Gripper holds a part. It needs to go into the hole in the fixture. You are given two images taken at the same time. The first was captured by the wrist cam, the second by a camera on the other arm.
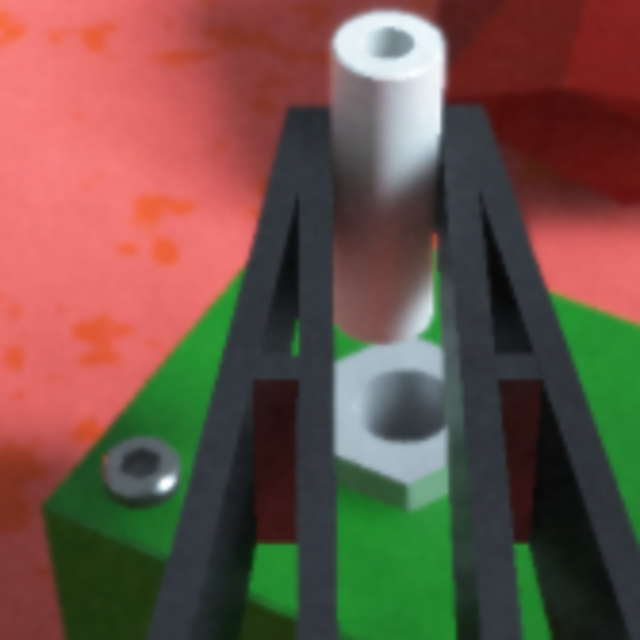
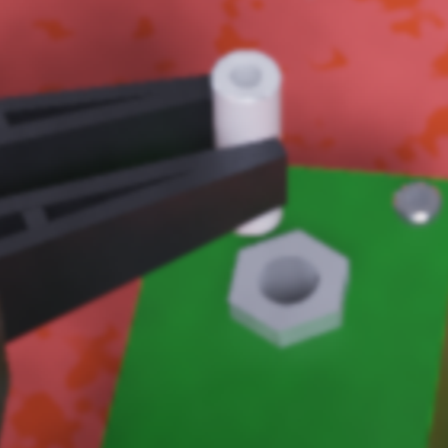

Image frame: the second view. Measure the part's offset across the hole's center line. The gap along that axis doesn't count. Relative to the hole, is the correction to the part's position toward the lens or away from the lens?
Toward the lens
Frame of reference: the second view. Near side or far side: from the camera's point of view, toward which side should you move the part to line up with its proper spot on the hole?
Near side
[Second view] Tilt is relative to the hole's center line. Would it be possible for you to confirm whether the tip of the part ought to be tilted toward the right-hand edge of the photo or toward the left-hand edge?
It ought to be tilted toward the right-hand edge.
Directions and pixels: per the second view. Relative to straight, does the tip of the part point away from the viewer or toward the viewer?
away
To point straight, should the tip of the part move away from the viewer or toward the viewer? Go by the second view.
toward
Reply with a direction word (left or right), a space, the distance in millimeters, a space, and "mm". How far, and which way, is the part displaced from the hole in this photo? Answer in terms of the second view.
left 3.2 mm
